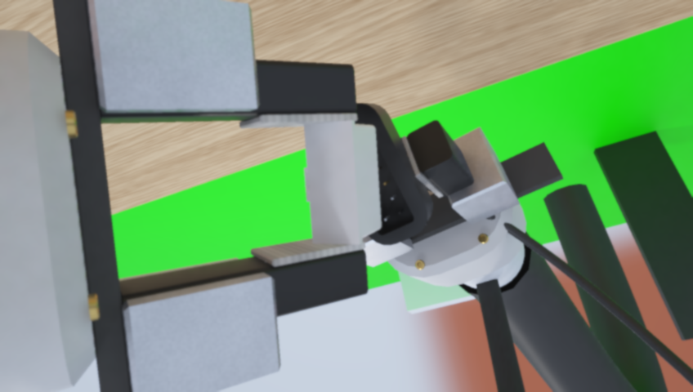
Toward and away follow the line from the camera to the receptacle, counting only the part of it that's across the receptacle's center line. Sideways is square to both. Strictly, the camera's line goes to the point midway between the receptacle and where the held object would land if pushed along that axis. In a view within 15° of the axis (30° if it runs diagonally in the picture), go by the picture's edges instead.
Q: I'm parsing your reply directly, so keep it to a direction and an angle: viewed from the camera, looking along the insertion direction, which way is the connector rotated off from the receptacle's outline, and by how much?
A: clockwise 23°
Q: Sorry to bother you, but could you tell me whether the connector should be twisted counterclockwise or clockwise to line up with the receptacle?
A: Counterclockwise
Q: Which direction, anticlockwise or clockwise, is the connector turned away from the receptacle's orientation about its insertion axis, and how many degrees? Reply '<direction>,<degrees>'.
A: clockwise,23
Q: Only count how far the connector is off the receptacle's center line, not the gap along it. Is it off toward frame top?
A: Yes
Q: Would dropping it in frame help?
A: Yes
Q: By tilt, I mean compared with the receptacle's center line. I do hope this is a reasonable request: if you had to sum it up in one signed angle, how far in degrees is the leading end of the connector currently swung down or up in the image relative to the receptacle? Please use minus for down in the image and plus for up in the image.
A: -7°
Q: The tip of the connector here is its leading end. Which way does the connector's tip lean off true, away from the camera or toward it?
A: Toward
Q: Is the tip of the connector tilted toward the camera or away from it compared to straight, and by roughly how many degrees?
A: Toward the camera, 4°
